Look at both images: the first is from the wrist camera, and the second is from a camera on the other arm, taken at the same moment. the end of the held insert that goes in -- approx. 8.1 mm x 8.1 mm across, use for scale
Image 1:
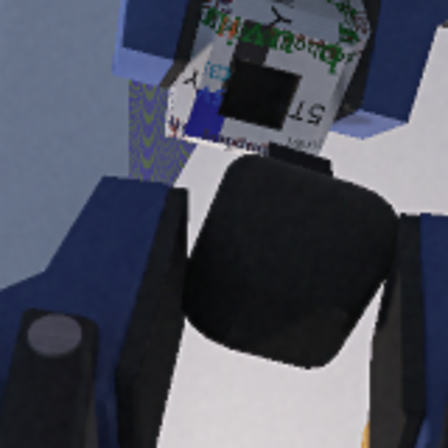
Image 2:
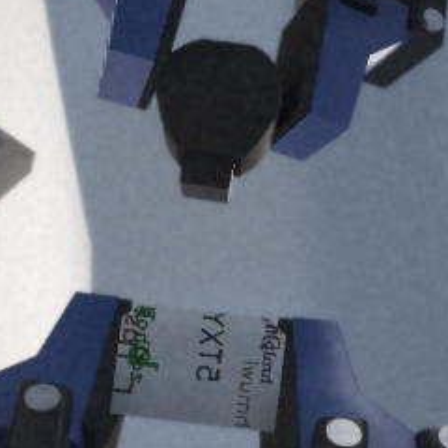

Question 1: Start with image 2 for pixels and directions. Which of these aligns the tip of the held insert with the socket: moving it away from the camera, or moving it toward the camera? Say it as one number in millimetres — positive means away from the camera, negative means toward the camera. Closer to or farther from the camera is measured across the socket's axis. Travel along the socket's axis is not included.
1.1
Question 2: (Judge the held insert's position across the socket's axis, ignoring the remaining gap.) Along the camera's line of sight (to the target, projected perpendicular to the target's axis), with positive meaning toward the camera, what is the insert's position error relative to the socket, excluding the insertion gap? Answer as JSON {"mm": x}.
{"mm": 1.1}
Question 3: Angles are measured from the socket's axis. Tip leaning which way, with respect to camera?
Toward the camera.
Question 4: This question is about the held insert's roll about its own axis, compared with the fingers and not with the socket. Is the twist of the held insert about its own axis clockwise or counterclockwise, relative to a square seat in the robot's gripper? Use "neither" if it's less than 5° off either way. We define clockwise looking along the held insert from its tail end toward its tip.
clockwise
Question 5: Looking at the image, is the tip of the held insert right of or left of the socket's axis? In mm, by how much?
left, 3.0 mm
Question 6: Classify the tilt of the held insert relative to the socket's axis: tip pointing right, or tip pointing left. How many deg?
left, 3°
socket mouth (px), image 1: [259, 95]
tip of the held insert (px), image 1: [289, 173]
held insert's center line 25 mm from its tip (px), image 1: [284, 322]
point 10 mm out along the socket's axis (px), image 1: [261, 133]
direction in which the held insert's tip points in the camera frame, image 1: [0.07, -0.56, 0.83]
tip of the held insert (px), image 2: [204, 193]
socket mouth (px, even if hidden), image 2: [209, 314]
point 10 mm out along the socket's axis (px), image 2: [216, 253]
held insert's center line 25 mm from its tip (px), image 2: [227, 61]
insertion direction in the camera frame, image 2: [-0.12, 0.98, -0.15]
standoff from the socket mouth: 19.5 mm
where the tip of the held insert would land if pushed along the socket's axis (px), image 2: [190, 312]
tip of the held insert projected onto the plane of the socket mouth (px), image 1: [281, 94]
